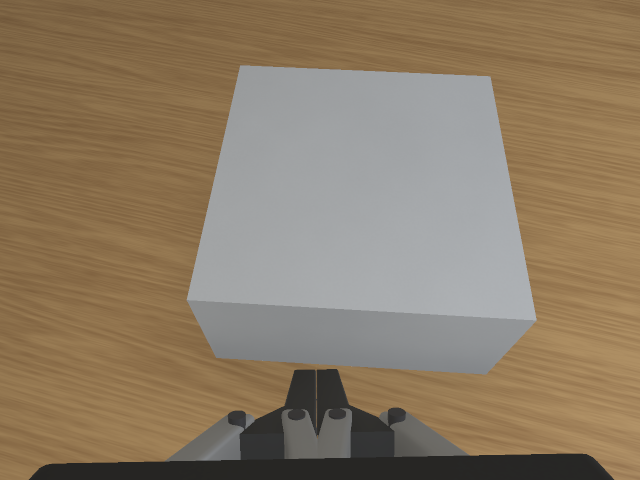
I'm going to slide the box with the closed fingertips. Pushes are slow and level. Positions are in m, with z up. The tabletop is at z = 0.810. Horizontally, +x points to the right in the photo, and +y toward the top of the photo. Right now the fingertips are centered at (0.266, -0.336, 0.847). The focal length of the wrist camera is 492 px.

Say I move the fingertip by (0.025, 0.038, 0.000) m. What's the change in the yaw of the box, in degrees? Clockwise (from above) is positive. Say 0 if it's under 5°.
-10

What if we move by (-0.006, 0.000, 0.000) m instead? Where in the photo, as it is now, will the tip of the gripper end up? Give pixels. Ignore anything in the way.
(298, 397)

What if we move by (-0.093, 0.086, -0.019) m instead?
(109, 215)

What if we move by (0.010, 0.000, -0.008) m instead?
(346, 403)

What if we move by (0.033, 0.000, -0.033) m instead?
(404, 421)

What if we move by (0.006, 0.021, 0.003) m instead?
(333, 332)
